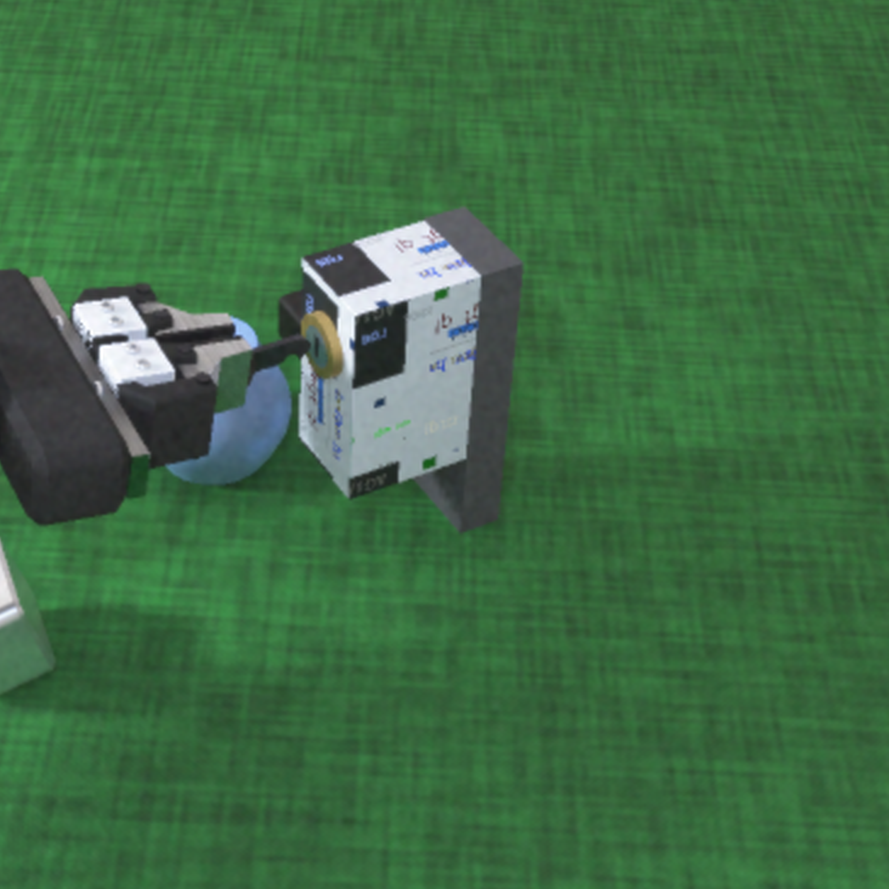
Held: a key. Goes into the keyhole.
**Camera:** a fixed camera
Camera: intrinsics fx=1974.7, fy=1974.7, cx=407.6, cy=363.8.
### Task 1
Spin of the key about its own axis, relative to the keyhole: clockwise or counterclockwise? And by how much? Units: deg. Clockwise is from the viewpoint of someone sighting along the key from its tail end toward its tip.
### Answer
Hard to tell from this view: somewhere between 17° clockwise and 28° counterclockwise. I'd look again from closer, or from another side.

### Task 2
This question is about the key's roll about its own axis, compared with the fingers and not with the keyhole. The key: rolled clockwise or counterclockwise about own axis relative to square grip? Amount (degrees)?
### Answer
Hard to tell from this view: somewhere between 15° clockwise and 30° counterclockwise. A closer look or another angle would help.

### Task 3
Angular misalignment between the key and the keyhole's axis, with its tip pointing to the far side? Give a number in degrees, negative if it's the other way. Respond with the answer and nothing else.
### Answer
0
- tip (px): [308, 343]
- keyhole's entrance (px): [316, 346]
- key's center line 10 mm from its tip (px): [280, 352]
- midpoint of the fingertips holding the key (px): [235, 359]
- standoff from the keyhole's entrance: 0.24 cm
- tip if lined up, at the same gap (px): [310, 348]
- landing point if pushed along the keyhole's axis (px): [315, 341]
